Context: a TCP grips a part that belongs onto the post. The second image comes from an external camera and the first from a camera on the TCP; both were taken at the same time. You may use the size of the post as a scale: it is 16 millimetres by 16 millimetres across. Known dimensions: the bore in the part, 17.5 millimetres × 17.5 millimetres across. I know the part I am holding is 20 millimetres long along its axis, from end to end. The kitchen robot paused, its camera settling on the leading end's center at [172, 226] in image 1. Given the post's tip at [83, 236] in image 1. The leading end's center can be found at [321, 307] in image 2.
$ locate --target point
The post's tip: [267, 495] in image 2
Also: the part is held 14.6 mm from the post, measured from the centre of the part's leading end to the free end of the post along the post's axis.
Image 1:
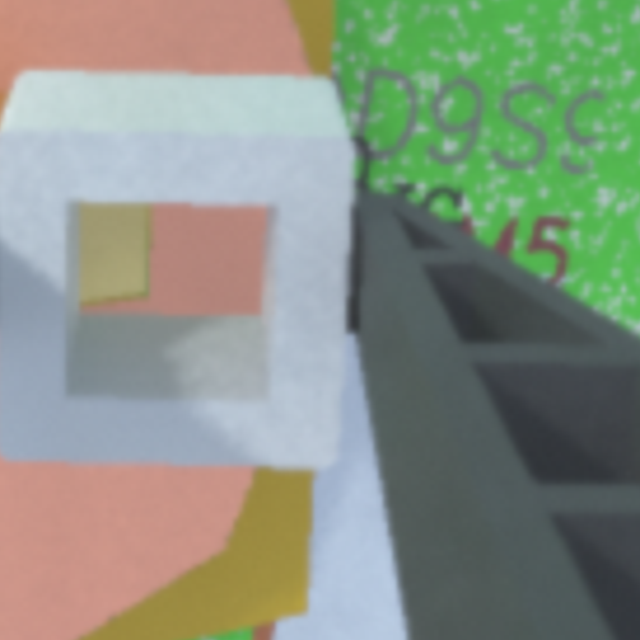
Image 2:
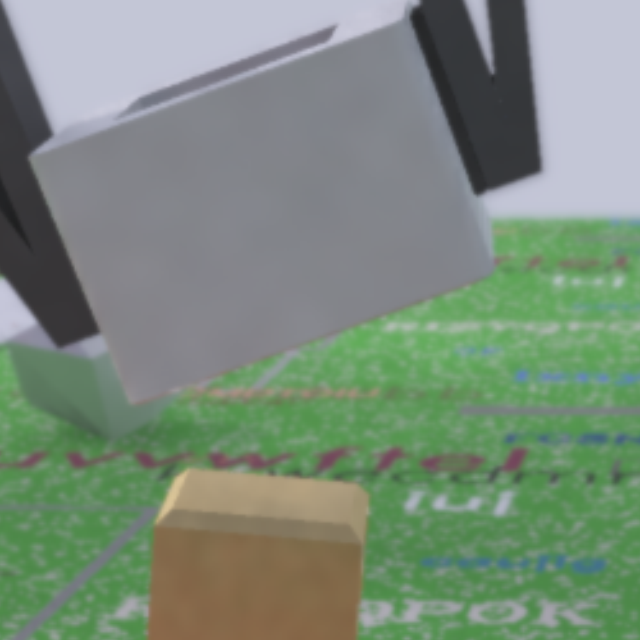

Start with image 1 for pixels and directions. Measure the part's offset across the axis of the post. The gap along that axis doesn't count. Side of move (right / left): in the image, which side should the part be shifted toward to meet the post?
Left

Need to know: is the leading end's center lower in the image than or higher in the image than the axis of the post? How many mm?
higher, 5.0 mm

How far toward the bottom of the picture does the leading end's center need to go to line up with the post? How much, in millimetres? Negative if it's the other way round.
5.0

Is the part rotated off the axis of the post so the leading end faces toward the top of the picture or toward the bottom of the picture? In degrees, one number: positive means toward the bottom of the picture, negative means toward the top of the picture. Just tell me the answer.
0

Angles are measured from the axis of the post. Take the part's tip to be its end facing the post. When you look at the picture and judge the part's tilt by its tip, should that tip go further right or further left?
The tip should go further left.

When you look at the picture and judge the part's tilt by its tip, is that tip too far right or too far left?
The tip is too far right.
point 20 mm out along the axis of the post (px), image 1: [167, 299]
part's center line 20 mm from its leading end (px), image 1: [170, 303]
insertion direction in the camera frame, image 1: [-0.42, -0.26, 0.87]
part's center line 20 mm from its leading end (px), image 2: [229, 70]
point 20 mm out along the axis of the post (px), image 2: [285, 246]
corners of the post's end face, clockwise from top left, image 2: [189, 468], [356, 483], [349, 524], [171, 508]
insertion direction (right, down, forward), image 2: [-0.10, 0.96, 0.25]
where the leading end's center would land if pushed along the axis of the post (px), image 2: [307, 484]
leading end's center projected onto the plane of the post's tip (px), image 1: [110, 185]

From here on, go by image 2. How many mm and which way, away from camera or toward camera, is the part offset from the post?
4.9 mm away from the camera.

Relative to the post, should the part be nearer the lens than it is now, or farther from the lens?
Nearer

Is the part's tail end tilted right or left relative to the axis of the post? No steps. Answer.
left

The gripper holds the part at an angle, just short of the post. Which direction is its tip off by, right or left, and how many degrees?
Right, 25 degrees
